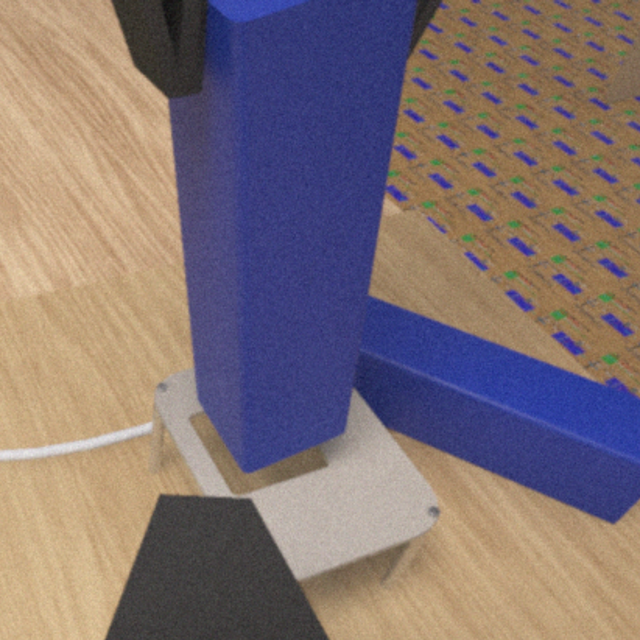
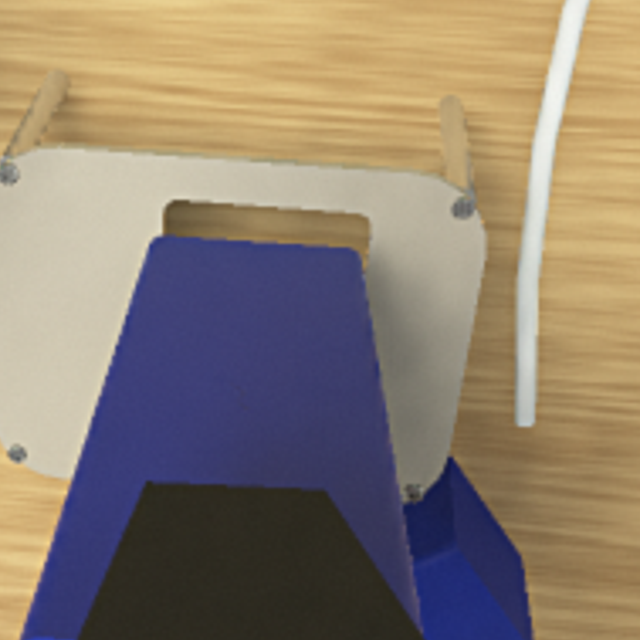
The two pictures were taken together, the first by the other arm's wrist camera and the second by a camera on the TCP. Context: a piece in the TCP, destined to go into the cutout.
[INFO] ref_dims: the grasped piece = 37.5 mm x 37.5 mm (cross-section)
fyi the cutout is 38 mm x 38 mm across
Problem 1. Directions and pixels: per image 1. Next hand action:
Swing the piece's rear end 9° right and 5° away from the camera, pivoting on its tip. Move the piece 1.3 mm left and 0.5 mm away from the camera. Then push it straight in.
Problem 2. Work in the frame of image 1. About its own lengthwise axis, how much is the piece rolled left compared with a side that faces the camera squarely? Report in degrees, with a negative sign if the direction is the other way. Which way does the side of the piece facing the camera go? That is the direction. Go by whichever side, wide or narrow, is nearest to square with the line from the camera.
-29
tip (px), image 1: [269, 412]
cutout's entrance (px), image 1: [257, 440]
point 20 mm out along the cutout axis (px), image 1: [268, 401]
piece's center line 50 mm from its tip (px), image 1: [272, 299]
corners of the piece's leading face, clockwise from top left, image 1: [194, 395], [291, 356], [349, 431], [244, 475]
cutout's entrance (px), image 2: [259, 300]
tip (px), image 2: [247, 342]
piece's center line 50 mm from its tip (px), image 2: [238, 455]
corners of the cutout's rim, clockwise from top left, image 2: [163, 198], [373, 214], [349, 394], [157, 377]
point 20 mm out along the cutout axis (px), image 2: [252, 352]
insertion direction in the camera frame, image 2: [0.14, -0.58, 0.80]
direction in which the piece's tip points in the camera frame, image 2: [0.11, -0.43, 0.89]
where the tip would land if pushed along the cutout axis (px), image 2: [253, 302]
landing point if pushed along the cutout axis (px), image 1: [261, 442]
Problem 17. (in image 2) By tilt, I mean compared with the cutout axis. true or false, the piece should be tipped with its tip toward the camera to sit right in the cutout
true
